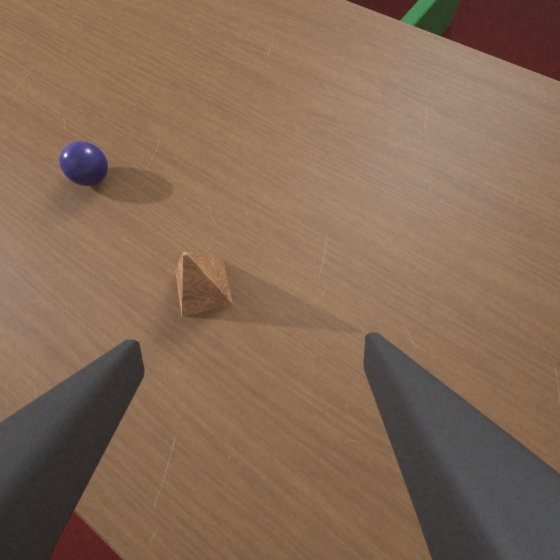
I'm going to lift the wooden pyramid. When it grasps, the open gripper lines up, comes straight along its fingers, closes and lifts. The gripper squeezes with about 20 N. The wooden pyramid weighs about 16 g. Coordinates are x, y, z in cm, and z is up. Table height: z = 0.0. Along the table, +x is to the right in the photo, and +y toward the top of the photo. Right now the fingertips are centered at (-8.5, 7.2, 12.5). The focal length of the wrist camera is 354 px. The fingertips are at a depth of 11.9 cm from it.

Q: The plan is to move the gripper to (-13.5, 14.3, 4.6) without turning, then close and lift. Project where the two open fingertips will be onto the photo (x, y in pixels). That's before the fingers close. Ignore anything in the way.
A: (127, 269) and (247, 266)

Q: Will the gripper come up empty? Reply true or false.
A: true

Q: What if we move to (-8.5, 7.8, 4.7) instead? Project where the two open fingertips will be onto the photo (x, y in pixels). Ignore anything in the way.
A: (196, 375) and (334, 371)

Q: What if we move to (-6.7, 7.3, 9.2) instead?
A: (214, 370) and (391, 365)
